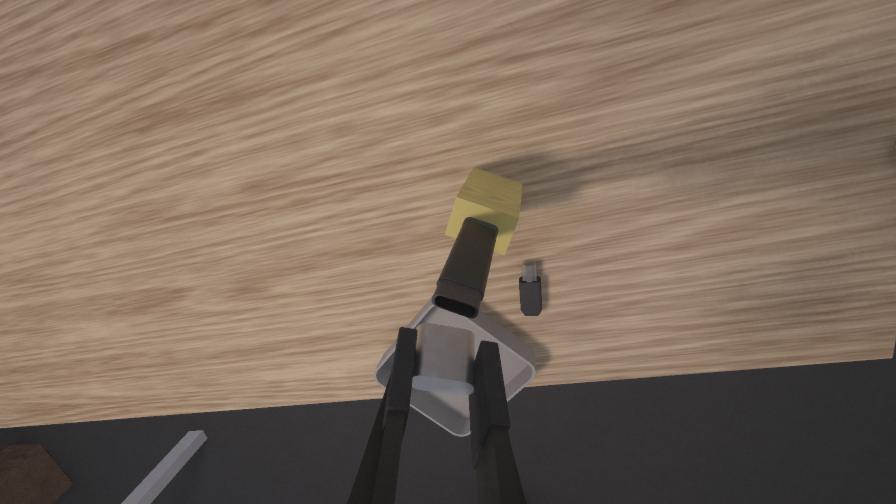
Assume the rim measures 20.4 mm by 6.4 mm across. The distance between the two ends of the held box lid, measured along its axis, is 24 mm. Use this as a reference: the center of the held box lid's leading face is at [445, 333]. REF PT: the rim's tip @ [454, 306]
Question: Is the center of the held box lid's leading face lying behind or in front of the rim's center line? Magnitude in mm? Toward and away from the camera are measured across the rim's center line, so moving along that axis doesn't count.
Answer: Behind, 7.7 mm

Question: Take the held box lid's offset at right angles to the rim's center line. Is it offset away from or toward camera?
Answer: Away

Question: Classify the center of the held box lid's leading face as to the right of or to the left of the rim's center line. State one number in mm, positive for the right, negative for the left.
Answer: -0.2

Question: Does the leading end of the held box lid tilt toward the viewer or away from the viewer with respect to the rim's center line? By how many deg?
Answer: Toward, 16°

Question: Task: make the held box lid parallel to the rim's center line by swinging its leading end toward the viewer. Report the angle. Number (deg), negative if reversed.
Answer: -16

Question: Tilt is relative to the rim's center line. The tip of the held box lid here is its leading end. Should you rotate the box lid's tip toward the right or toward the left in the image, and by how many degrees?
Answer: Toward the right, 11°

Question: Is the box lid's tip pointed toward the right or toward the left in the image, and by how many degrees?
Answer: Toward the left, 11°

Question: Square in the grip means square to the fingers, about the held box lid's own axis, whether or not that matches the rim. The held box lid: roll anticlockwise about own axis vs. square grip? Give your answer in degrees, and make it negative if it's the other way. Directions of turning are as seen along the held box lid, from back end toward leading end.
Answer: 0

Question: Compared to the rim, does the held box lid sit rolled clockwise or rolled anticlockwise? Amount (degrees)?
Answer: Anticlockwise, 3°

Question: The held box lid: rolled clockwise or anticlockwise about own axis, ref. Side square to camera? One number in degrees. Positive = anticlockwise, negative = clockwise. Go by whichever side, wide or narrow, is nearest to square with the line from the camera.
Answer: -8
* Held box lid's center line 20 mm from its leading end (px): [442, 376]
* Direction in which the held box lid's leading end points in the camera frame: [0.05, -0.68, 0.73]

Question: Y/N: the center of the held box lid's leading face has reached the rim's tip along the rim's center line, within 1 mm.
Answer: No
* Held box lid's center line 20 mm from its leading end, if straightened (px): [435, 364]
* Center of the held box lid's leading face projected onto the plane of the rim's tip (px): [449, 320]
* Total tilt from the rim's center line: 19°
